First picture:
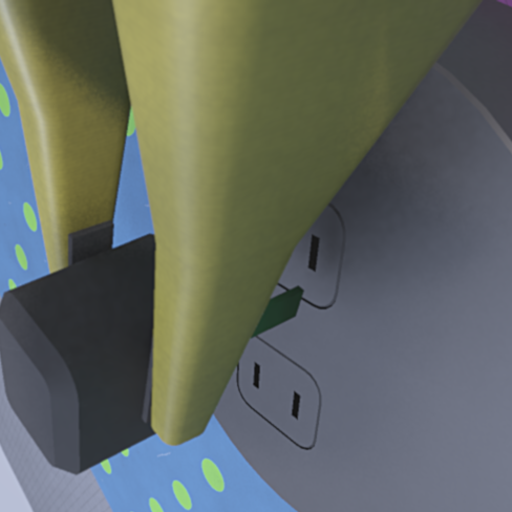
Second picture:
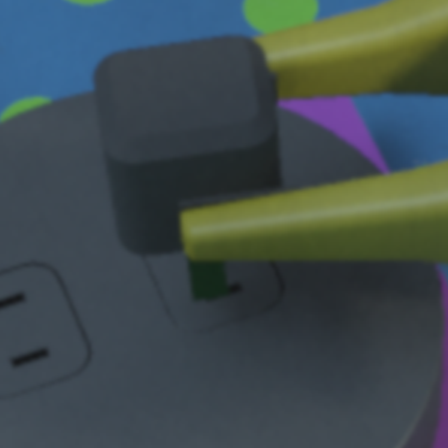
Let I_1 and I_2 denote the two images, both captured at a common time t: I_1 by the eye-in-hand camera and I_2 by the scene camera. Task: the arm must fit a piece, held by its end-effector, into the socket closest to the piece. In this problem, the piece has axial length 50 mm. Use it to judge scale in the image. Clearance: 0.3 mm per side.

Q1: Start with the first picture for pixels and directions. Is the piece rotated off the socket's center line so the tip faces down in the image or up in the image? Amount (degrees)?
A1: 1.8° up
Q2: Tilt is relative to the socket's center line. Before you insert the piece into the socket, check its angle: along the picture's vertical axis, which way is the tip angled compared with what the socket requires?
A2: Up
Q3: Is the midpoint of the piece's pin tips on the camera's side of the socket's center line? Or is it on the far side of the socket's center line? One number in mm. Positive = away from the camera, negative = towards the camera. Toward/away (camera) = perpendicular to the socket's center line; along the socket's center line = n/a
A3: -2.8
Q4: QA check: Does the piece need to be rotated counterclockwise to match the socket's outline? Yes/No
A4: Yes
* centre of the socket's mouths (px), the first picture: (289, 240)
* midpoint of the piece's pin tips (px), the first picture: (274, 279)
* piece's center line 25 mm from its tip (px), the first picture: (159, 332)
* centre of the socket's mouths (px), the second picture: (210, 265)
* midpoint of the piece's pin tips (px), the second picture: (205, 266)
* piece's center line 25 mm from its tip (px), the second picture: (195, 181)
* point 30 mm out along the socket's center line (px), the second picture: (201, 160)
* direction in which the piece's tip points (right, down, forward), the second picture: [0.03, 0.52, 0.85]
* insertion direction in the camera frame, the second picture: [0.01, 0.55, 0.84]
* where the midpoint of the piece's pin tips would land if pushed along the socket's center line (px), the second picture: (208, 293)
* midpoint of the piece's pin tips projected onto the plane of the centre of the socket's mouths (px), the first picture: (309, 264)
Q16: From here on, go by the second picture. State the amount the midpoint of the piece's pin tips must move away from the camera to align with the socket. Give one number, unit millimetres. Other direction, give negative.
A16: 6.1
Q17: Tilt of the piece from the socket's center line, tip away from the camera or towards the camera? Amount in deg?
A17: 1.4° away
